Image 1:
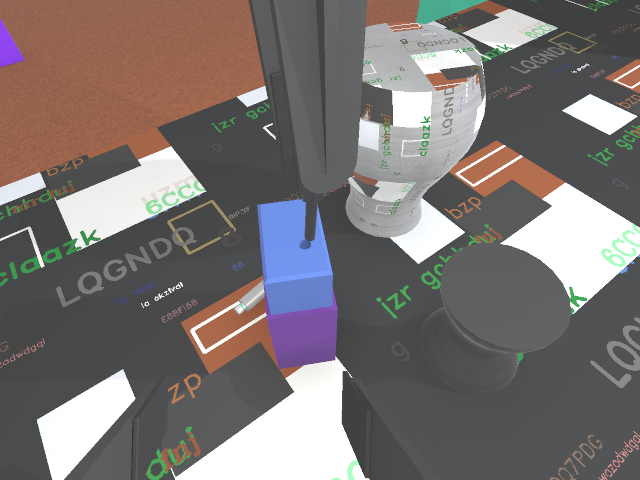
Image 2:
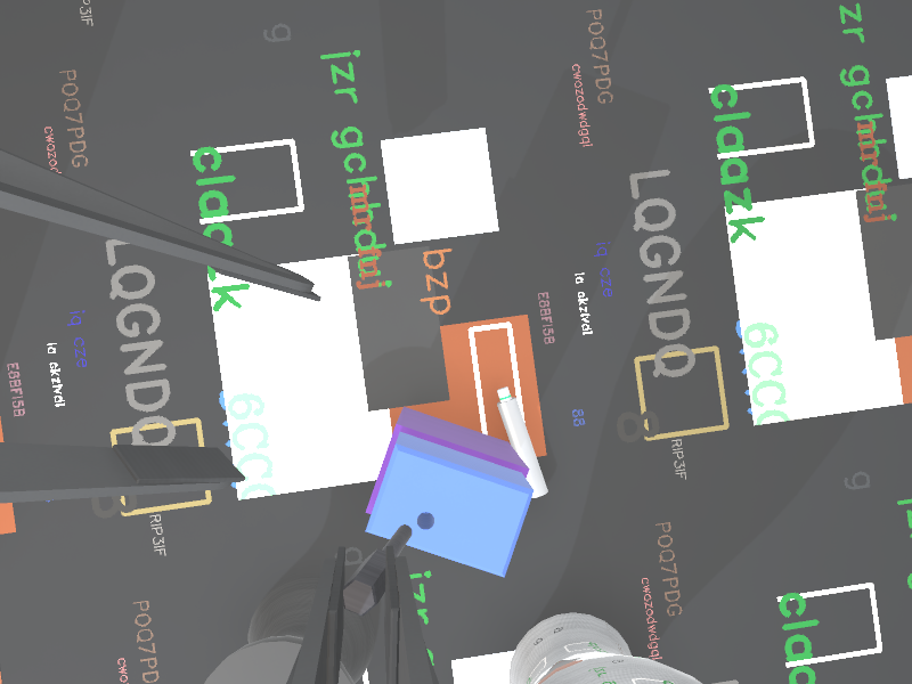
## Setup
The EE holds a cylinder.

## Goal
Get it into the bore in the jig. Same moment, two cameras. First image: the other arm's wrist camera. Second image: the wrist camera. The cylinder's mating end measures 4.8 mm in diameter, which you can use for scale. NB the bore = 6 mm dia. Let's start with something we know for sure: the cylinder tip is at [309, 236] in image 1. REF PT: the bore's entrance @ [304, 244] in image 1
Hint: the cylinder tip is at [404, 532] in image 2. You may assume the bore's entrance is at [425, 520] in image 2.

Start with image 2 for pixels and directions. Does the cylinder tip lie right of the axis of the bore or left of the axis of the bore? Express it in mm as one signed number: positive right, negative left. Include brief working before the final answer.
Tip at [404, 532], bore at [425, 520]
Gap along the axis ≈ 13.1 mm
Pushed straight in, it lands at [406, 520]
Its miss has a component of 19.2 px left
Scale that way ≈ 2.94 px/mm
Offset = 19.2 / 2.94 = 6.5 mm
So: -6.5
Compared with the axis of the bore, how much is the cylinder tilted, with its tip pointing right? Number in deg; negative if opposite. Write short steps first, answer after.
Tip at [404, 532]
50 mm back along its center line: [361, 593]
If it were straight, that would be at [396, 596]
The difference has a component of 34.8 px left
At about 4.22 px/mm, that's 34.8 / 4.22 = 8.2 mm
Its back end leans asin(8.2 / 50) = 9° that way, so its tip points right
So: 9
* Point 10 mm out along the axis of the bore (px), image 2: [425, 529]
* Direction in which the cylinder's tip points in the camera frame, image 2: [0.12, 0.02, 0.99]
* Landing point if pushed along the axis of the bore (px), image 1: [310, 254]
